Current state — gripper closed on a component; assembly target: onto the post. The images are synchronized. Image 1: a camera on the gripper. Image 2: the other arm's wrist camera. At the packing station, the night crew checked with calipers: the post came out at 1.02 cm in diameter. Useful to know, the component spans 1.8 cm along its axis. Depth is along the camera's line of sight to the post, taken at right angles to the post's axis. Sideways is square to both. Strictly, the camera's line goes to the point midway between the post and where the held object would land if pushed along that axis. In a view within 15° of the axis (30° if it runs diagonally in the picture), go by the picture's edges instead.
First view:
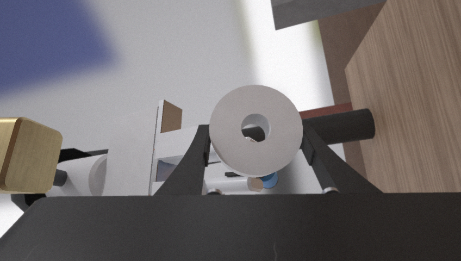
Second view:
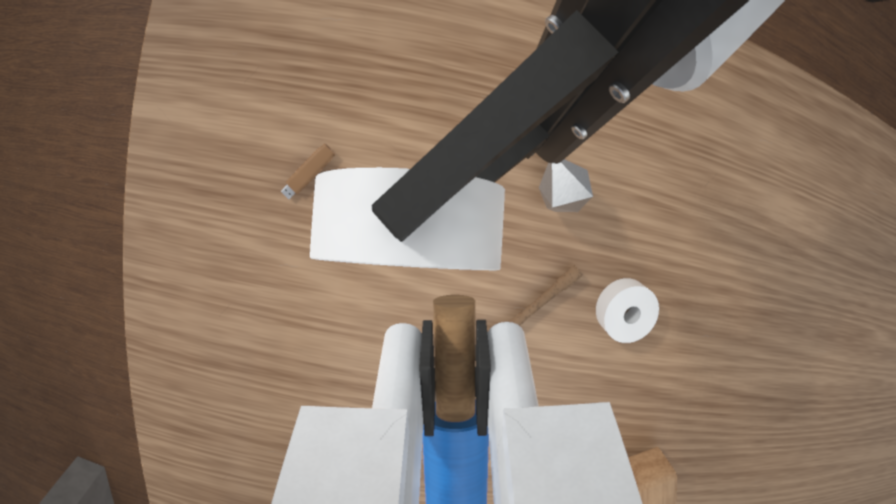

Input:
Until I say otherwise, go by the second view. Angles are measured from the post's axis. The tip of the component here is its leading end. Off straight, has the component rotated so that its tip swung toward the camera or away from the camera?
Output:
Toward the camera

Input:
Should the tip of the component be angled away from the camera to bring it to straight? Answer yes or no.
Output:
yes

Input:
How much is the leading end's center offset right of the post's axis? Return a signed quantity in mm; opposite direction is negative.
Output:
-11.4

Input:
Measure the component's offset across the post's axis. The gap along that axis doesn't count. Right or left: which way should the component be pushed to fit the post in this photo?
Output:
It should be pushed to the right.

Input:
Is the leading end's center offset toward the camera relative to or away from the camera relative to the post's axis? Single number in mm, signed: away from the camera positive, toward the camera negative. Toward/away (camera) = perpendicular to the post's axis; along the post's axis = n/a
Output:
-0.3

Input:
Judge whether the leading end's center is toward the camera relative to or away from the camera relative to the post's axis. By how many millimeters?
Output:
Toward, 0.3 mm
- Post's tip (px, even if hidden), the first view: (256, 160)
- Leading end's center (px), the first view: (252, 136)
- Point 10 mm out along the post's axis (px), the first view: (254, 156)
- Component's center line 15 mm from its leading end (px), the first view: (255, 129)
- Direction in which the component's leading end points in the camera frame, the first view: [0.00, 0.25, 0.97]
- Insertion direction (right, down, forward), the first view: [0.22, 0.31, 0.92]
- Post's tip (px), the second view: (454, 300)
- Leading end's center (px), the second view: (405, 263)
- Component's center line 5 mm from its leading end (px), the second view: (406, 242)
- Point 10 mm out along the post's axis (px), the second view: (453, 260)
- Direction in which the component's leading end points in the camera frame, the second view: [-0.06, 1.00, -0.01]
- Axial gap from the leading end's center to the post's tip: 9.5 mm
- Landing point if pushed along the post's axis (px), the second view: (406, 302)
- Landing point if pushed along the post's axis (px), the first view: (254, 141)

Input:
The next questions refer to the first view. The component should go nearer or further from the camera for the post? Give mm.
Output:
Nearer, 10.7 mm.

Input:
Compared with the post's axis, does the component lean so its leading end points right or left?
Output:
Left
